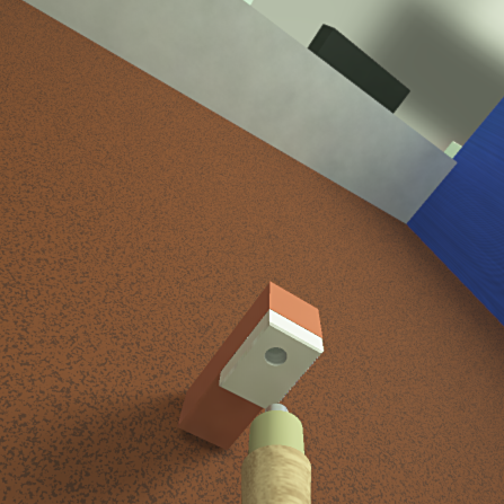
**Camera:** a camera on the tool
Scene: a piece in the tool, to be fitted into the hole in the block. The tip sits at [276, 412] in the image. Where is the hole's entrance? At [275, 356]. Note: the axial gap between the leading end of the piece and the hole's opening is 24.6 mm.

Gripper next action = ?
It's lined up and straight, so guide it straight in.

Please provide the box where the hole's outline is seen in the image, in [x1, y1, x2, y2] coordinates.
[264, 347, 287, 365]

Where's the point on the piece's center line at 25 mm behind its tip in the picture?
[276, 493]

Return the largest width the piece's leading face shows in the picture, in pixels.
24 px

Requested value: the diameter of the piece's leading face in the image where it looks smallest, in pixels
18 px

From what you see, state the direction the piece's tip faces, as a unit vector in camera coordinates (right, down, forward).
[-0.02, -0.36, 0.93]

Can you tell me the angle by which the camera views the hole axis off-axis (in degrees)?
40°

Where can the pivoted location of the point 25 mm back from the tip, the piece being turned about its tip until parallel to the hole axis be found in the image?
[276, 492]

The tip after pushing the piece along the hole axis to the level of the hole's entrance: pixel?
[276, 356]
